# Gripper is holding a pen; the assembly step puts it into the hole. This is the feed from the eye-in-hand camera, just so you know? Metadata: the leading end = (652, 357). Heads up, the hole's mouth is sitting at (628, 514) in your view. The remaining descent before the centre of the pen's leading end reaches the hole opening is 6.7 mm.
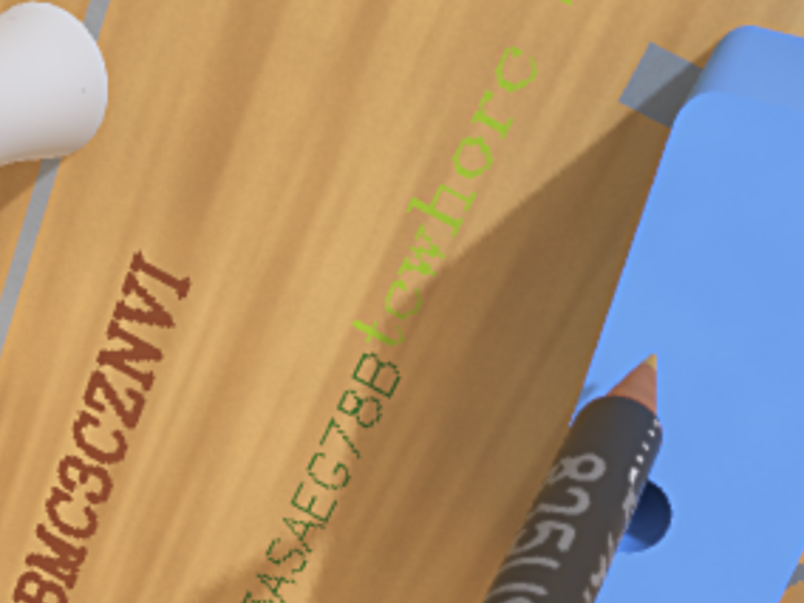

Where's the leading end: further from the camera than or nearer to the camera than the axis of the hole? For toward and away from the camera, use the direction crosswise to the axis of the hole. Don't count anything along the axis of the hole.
Nearer

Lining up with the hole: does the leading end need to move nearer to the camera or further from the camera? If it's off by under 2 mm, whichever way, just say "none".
Further

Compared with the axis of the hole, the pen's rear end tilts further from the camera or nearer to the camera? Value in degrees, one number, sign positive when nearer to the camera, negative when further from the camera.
-10

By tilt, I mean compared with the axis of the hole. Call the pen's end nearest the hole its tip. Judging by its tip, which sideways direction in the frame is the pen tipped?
Right

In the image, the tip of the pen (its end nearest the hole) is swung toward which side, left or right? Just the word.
right

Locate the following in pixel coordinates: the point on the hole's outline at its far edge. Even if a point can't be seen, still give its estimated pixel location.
(614, 550)

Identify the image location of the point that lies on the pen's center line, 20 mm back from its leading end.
(610, 447)

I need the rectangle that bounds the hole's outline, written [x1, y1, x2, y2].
[585, 475, 671, 552]

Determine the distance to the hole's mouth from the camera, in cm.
20.4 cm

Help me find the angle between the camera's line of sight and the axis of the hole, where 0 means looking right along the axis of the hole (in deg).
25°

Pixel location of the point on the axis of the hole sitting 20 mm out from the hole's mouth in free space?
(603, 585)

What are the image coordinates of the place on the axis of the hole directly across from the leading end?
(620, 537)
